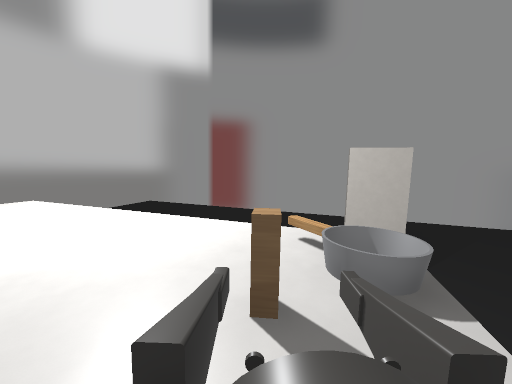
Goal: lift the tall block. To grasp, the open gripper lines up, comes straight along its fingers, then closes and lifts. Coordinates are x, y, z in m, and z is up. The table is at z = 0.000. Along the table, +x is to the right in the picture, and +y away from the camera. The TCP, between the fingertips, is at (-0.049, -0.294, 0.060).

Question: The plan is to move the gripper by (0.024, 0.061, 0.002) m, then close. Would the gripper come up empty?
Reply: Yes.

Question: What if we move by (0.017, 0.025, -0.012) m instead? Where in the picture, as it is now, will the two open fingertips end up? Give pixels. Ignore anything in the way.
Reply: (256, 279) and (349, 281)

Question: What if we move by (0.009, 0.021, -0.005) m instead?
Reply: (244, 272) and (340, 275)

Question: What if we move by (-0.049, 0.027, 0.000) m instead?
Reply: (169, 260) and (261, 263)

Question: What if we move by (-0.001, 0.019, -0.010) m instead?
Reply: (231, 279) and (328, 282)
